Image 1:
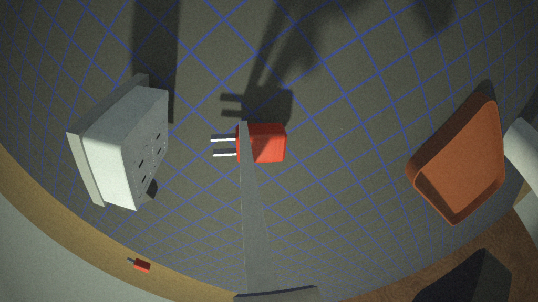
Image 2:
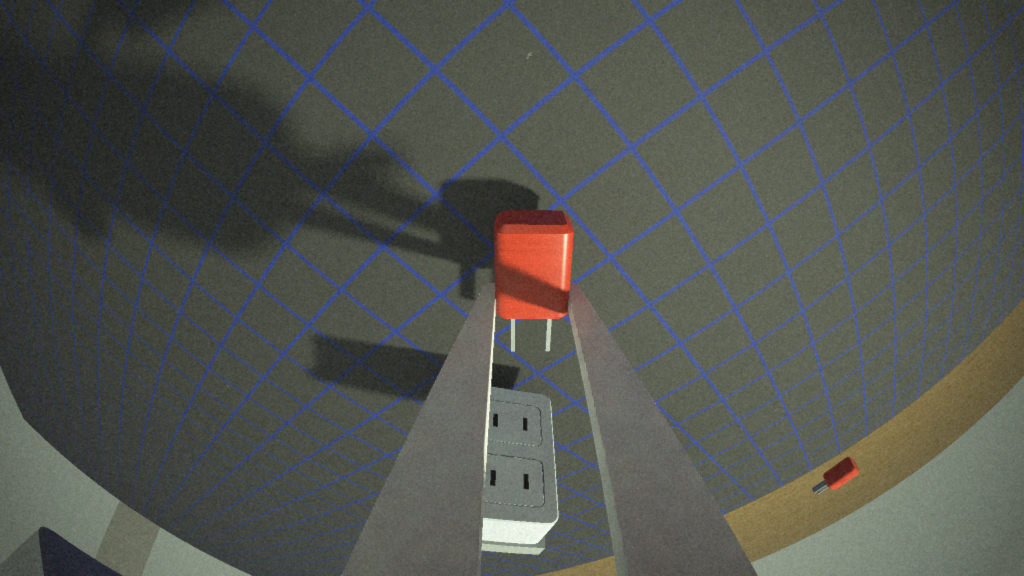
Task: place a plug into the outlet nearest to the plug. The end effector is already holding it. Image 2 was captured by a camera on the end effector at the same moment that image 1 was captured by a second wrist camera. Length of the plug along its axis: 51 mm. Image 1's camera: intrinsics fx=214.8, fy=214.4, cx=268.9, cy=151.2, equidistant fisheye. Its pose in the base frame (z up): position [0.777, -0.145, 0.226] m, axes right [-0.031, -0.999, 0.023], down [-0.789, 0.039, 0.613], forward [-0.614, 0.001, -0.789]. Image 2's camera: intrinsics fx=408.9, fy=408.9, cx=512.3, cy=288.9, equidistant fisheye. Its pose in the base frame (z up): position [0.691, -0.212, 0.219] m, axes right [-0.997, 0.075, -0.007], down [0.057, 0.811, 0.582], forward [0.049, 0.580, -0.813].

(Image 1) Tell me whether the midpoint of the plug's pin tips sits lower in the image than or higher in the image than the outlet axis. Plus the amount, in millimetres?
higher, 6.3 mm
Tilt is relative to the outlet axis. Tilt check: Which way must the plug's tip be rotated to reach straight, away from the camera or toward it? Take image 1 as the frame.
The tip must be rotated 3° toward the camera.
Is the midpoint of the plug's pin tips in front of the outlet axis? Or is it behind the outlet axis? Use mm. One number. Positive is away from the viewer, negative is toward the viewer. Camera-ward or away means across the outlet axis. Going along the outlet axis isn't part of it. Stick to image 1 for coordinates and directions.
+6.6
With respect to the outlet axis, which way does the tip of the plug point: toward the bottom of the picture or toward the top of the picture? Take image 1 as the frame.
down
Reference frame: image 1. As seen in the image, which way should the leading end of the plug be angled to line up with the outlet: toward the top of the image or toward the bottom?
top
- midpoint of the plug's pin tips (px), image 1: (211, 145)
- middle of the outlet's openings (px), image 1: (158, 143)
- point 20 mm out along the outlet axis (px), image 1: (186, 149)
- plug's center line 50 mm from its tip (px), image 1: (283, 142)
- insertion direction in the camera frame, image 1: [-0.96, -0.20, -0.18]
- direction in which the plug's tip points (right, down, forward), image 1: [-0.99, 0.05, -0.14]
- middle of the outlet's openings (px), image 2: (510, 422)
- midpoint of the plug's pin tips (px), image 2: (530, 346)
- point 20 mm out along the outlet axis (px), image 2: (521, 392)
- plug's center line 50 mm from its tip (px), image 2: (533, 218)
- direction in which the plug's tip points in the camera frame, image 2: [0.00, 0.87, 0.48]
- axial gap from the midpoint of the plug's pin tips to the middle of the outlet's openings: 36.0 mm
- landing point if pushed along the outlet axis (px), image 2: (509, 404)
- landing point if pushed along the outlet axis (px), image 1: (163, 135)
